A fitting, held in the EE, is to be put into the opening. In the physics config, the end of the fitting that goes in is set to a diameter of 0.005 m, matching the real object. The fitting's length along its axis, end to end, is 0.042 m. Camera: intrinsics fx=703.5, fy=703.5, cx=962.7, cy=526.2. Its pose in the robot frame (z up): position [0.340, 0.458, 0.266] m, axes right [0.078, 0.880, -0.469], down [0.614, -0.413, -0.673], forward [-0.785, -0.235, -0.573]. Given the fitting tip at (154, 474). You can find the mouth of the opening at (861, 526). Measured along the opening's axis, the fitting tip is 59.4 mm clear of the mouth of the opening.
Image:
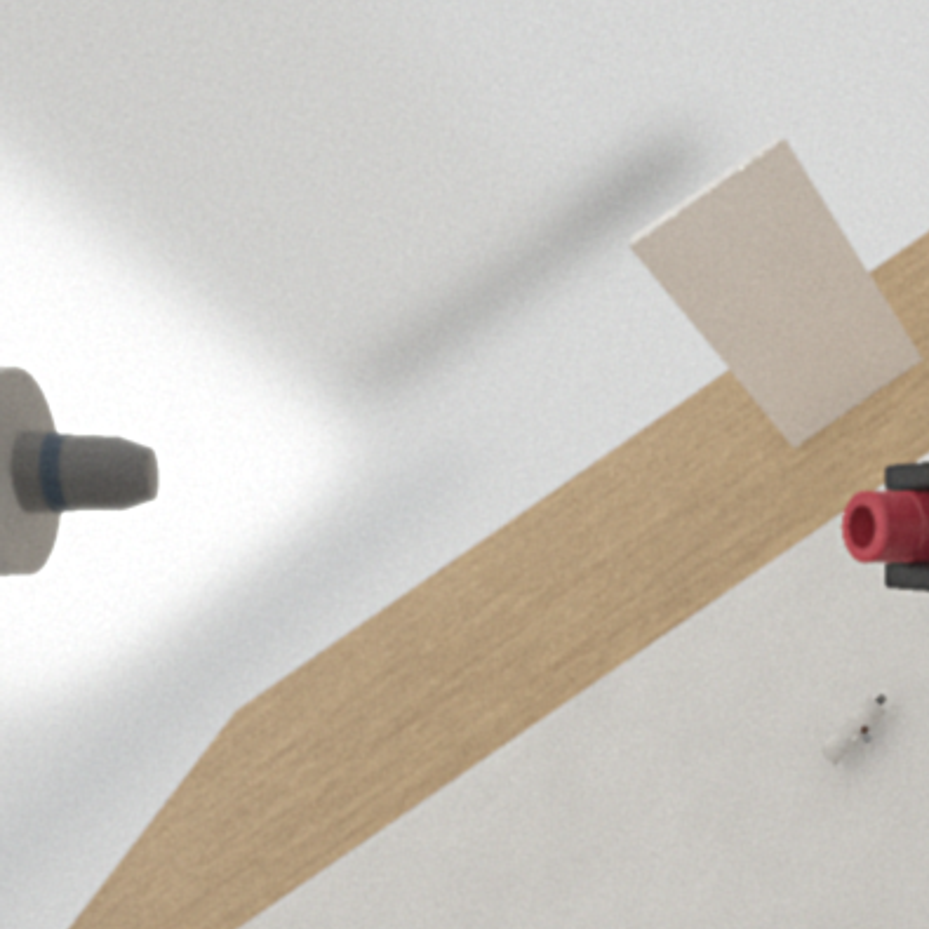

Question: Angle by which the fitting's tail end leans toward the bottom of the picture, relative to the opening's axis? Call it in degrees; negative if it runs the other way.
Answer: +1
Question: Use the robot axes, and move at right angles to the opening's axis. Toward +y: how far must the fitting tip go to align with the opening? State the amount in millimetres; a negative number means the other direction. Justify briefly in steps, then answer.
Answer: Move toward the bottom of the picture ≈ 3.5 mm, along [0.60, -0.43, -0.67]
Move away from the viewer ≈ 2.0 mm, along [-0.61, -0.79, -0.04]
y: 3.5 × -0.43 + 2.0 × -0.79 = -3.1 mm
Final answer: -3.1
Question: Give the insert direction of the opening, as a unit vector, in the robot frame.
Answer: [-0.51, 0.44, -0.74]
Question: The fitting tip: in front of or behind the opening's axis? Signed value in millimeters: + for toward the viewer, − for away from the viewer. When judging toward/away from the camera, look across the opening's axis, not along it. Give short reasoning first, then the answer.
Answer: Tip at (154, 474), opening at (861, 526)
Gap along the axis ≈ 59.4 mm
Pushed straight in, it lands at (872, 499)
Its miss has a component of 9.9 px toward the viewer
Scale that way ≈ 4.95 px/mm
Offset = 9.9 / 4.95 = 2.0 mm
Final answer: +2.0
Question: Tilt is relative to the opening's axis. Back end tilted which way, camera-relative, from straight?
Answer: Away from the camera.
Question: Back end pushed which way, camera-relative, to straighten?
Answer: Toward the camera.
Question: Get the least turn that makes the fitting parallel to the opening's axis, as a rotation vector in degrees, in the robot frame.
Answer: [-5, 2, 5]
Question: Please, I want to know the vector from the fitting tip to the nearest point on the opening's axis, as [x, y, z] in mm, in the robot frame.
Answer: [0.9, -3.1, -2.5]
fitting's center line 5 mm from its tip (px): (29, 472)
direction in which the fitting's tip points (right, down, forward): [0.77, -0.02, 0.64]
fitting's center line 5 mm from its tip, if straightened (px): (26, 469)
